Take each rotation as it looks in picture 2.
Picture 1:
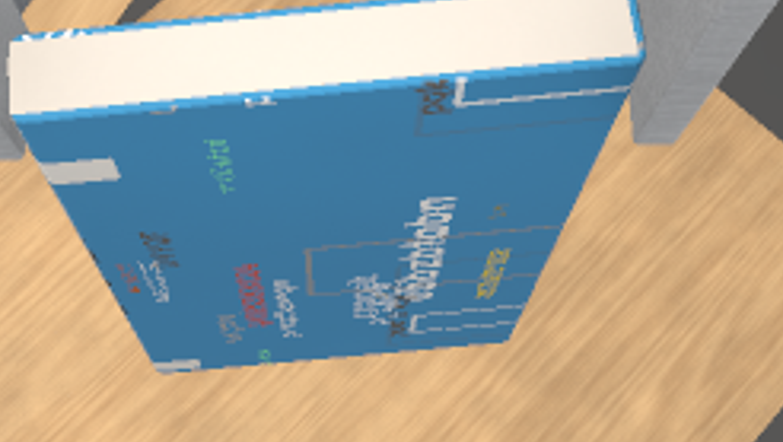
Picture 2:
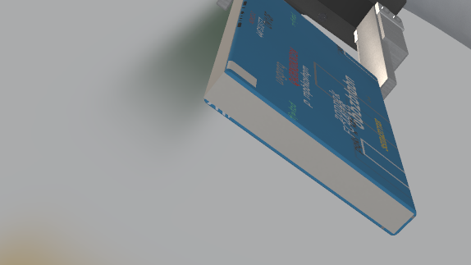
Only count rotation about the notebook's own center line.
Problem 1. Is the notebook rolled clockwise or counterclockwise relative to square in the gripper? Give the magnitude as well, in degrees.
Clockwise, 4 degrees
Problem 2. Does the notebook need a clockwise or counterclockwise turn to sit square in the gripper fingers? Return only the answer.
Counterclockwise
